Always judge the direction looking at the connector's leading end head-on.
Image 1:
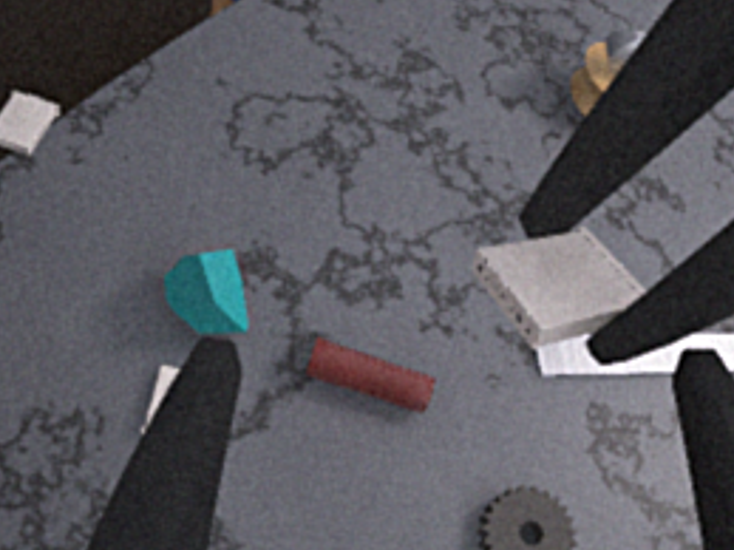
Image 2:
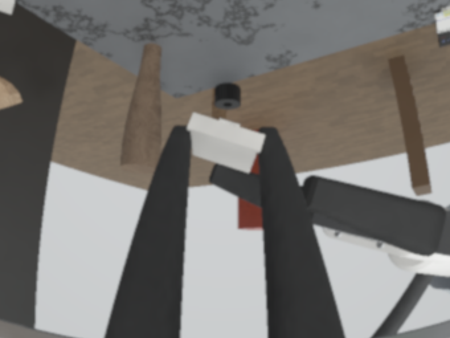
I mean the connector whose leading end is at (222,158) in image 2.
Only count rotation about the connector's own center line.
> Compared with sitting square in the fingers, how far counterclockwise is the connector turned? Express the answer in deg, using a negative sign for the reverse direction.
18
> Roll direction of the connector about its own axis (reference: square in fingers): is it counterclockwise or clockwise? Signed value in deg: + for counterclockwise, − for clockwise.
18
